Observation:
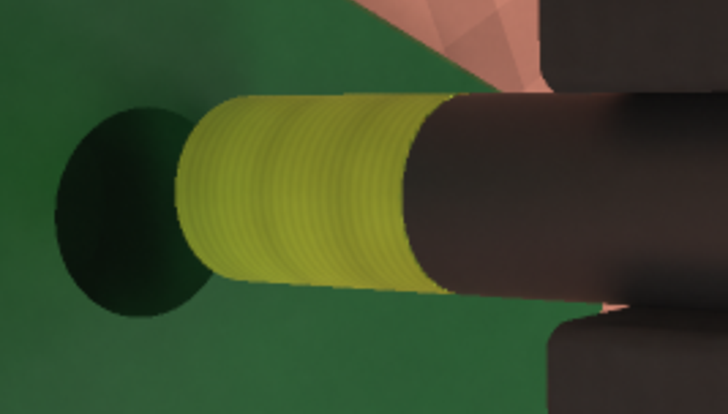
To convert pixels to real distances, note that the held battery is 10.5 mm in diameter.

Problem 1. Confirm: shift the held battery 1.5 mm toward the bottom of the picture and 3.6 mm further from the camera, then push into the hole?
No. That move goes the wrong way. Shift the held battery 1.5 mm toward the bottom of the picture and 3.6 mm nearer to the camera. Then guide it straight in.
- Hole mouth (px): (148, 212)
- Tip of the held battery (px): (246, 188)
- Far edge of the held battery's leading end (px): (313, 190)
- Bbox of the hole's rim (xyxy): [54, 107, 231, 316]
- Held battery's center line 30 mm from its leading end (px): (690, 199)
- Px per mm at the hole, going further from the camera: 15.0
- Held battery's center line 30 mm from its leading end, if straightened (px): (690, 199)
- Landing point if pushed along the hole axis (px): (201, 186)
